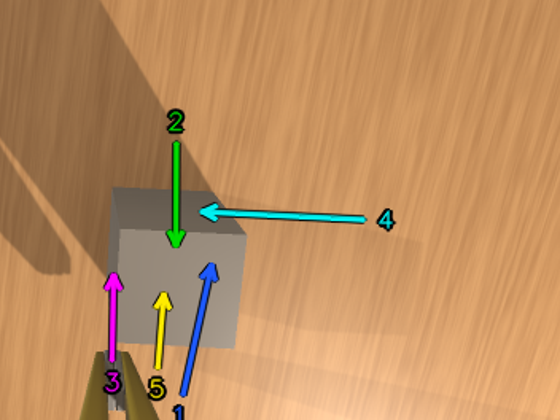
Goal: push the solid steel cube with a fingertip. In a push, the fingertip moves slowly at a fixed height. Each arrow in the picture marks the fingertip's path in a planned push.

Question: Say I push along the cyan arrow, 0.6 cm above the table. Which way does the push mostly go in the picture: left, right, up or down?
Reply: left

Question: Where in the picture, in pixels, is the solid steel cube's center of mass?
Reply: [167, 260]

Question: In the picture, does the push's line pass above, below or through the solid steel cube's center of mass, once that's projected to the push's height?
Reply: Above it

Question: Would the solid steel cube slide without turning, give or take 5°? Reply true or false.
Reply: false
